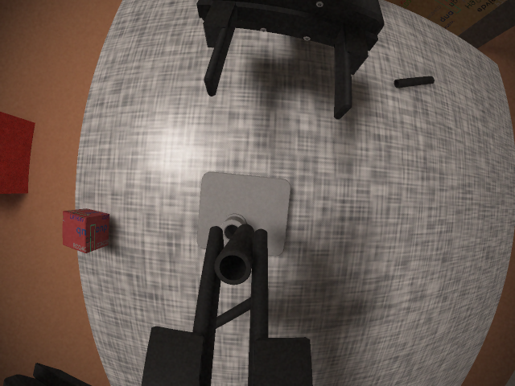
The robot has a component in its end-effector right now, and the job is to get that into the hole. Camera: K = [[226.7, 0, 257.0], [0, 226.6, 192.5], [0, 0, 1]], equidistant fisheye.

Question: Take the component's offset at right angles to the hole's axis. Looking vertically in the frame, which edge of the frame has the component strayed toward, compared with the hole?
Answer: The top edge
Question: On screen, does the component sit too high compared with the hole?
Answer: Yes
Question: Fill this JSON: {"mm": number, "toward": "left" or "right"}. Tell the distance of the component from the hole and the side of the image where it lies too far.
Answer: {"mm": 11.6, "toward": "right"}
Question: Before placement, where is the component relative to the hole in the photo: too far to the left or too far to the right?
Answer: It's too far to the right.
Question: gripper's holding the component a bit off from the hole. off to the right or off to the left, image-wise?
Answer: to the right
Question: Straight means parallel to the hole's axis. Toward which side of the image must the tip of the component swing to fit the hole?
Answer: Left
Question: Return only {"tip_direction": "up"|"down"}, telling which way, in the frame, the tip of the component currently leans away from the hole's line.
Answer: {"tip_direction": "down"}
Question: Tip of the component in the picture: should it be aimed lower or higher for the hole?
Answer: higher
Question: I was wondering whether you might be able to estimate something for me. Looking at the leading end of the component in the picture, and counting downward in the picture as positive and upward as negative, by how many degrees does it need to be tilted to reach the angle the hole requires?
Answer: -2°
